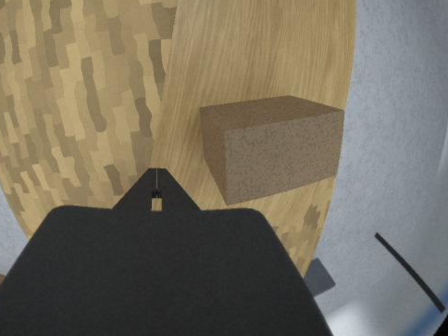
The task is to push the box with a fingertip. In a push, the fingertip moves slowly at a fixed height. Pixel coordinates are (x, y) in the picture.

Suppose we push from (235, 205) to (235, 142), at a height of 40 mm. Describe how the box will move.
It slides, and turns clockwise by about 25° (seen from above).
